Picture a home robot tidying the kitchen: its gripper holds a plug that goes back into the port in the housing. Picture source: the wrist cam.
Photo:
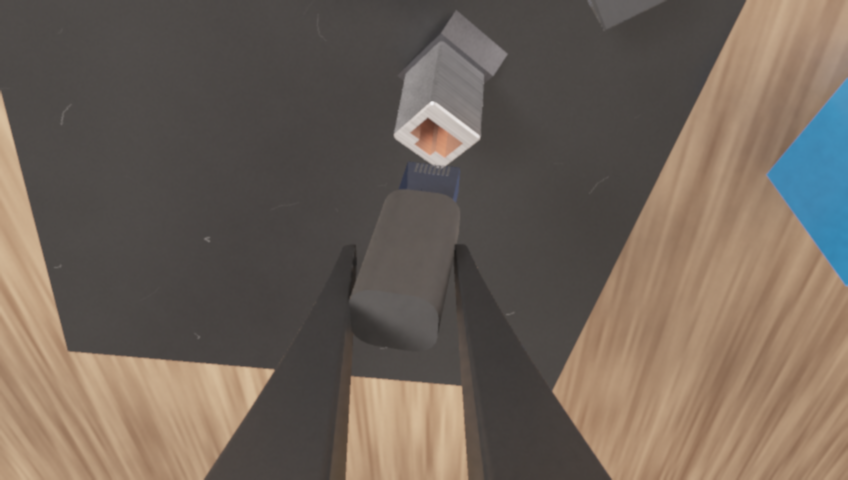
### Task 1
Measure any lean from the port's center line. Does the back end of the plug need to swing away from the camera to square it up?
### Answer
Yes
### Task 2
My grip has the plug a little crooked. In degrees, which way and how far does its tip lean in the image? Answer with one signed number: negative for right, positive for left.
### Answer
-4.8°
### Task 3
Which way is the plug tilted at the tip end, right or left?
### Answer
Right
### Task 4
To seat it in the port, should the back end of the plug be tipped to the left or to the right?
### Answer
right
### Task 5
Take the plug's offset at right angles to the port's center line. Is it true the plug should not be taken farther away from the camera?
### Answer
No
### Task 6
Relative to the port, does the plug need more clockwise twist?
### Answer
Yes.
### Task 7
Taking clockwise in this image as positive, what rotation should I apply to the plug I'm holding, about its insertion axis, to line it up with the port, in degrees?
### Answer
+40.1°
